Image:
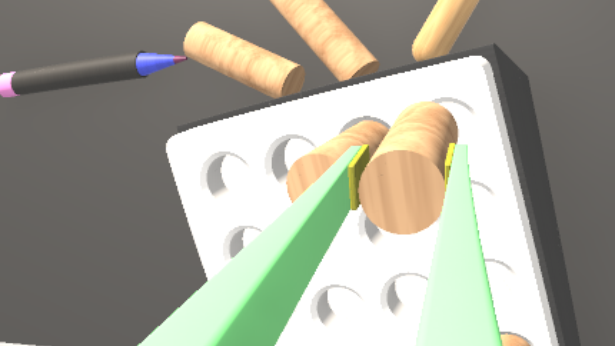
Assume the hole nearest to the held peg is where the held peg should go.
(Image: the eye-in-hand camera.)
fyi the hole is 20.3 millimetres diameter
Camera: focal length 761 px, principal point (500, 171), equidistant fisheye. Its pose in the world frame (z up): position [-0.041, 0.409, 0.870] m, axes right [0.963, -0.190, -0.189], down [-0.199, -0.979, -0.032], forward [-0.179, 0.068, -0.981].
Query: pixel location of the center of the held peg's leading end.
(425, 133)

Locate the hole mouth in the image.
(447, 132)

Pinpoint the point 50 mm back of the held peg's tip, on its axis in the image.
(408, 176)

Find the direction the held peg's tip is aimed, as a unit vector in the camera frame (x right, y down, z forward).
[-0.01, -0.26, 0.97]

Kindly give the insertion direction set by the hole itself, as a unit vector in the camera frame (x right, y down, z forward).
[0.13, -0.24, 0.96]

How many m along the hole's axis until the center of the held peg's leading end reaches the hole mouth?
0.026 m

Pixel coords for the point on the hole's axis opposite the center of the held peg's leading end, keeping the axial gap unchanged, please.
(430, 148)

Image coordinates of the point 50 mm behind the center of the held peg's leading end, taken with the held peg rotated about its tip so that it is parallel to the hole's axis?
(380, 172)

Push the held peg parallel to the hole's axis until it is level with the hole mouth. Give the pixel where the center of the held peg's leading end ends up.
(443, 118)

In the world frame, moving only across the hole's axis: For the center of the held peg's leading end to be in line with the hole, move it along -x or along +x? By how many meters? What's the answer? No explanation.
0.000 m

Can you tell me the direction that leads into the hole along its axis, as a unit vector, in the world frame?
[0.00, 0.28, -0.96]

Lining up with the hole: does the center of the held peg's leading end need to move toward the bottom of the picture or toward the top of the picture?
down

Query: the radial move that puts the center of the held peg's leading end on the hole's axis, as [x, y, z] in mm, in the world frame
[0.2, -4.8, -1.4]

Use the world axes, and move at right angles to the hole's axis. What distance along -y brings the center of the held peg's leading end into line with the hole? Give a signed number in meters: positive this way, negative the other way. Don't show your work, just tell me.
0.005

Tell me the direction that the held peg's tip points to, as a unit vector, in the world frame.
[-0.13, 0.32, -0.94]
